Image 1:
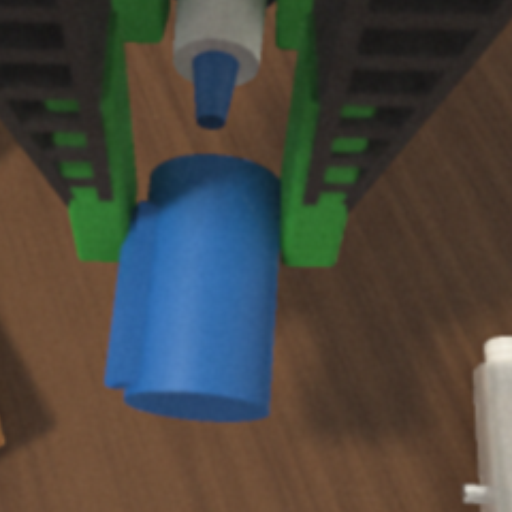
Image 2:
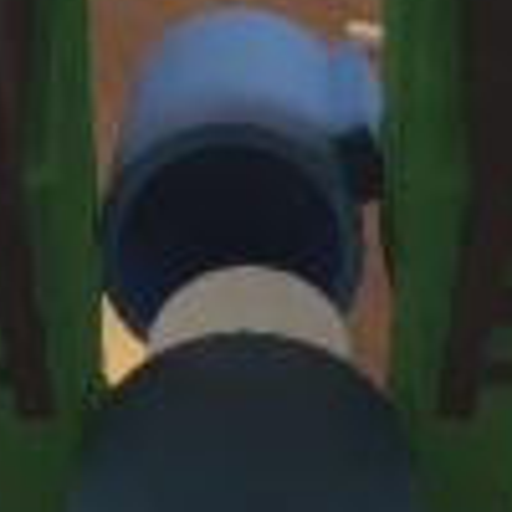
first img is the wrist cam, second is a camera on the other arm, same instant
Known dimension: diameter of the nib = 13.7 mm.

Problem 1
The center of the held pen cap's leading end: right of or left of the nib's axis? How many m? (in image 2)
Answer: left, 0.001 m

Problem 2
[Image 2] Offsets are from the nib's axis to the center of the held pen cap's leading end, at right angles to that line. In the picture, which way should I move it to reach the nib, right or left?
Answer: right

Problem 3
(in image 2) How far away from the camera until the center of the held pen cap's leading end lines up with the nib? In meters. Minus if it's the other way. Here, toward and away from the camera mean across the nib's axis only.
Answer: -0.001

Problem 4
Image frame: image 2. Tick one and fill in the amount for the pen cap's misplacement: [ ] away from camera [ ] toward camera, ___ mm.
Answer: Away from camera, 1 mm

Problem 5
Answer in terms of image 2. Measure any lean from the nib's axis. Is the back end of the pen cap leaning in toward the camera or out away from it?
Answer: away

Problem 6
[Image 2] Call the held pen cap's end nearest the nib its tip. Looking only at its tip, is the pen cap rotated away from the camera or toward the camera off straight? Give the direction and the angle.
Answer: Toward the camera, 3°
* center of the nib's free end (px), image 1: [210, 122]
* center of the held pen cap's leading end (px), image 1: [216, 182]
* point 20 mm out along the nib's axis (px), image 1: [198, 254]
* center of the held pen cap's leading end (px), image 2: [230, 253]
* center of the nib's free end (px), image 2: [250, 294]
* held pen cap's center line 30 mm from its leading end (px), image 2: [238, 123]
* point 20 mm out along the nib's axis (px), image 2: [252, 177]
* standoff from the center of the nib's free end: 0.009 m
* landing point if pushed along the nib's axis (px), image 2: [227, 308]
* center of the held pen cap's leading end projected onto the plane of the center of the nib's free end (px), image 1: [220, 126]

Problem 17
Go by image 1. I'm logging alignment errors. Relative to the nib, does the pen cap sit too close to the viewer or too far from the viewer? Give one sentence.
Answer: It sits too far from the viewer.

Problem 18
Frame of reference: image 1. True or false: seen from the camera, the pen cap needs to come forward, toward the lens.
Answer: True
